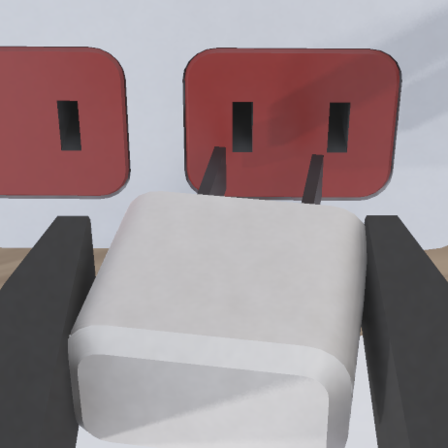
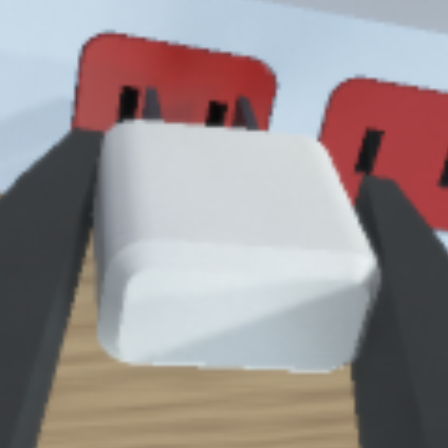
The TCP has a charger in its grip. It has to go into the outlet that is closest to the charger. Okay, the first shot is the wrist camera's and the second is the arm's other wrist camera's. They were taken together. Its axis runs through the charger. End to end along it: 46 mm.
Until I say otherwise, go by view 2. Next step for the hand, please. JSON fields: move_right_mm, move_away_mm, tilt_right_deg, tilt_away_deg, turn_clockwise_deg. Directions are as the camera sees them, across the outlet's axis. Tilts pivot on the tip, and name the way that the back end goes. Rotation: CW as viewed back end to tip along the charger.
{"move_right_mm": -3.0, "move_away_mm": 3.8, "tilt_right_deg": -9, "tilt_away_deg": 0, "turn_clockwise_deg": 1}
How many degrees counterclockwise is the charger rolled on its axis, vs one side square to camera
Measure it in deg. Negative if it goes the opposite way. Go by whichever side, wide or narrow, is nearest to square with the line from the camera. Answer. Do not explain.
-21.0
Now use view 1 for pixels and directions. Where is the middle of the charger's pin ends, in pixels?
(268, 170)
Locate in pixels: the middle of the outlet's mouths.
(290, 127)
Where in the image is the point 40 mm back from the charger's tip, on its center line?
(213, 367)
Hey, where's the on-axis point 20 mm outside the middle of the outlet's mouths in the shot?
(297, 209)
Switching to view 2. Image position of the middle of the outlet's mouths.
(171, 117)
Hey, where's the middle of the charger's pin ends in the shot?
(193, 110)
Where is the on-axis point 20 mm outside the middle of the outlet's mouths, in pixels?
(159, 185)
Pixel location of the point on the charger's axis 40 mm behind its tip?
(235, 283)
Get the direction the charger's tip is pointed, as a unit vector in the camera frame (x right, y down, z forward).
[-0.13, -0.51, 0.85]
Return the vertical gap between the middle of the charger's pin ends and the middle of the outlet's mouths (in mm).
4.6 mm
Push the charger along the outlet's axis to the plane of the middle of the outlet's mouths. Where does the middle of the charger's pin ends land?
(195, 97)
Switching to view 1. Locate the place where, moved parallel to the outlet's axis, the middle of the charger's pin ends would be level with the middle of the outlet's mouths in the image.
(268, 152)
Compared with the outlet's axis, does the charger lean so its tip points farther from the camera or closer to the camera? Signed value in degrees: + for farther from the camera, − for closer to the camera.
+0.9
